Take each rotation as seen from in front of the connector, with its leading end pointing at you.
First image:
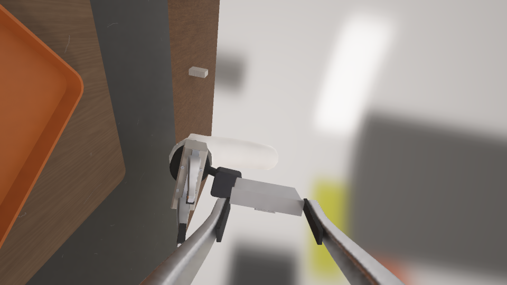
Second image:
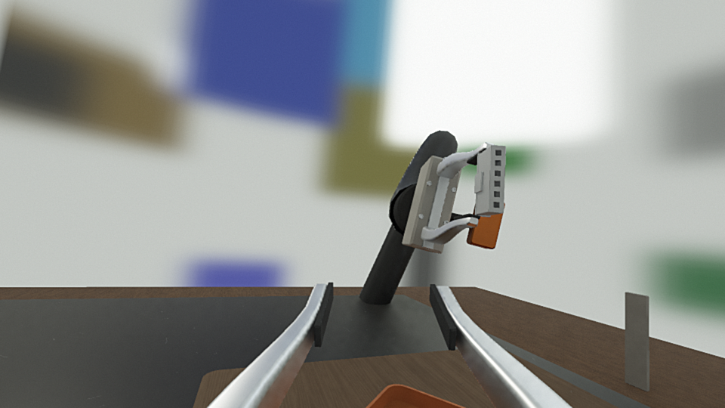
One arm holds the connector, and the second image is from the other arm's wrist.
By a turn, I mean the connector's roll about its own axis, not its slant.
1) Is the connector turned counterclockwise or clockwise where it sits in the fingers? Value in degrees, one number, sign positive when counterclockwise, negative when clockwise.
10
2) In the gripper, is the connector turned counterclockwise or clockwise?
counterclockwise
